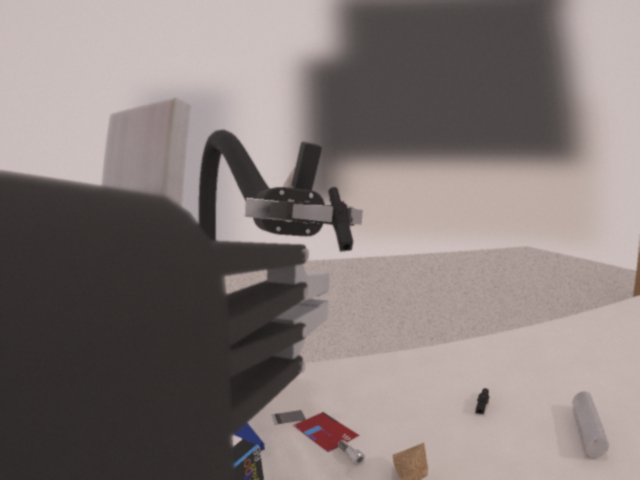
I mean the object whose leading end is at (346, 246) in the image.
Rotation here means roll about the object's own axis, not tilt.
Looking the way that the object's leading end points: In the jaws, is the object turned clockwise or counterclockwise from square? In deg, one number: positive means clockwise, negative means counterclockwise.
18

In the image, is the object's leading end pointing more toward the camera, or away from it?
toward

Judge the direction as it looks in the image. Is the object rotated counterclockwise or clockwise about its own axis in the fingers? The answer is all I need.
counterclockwise
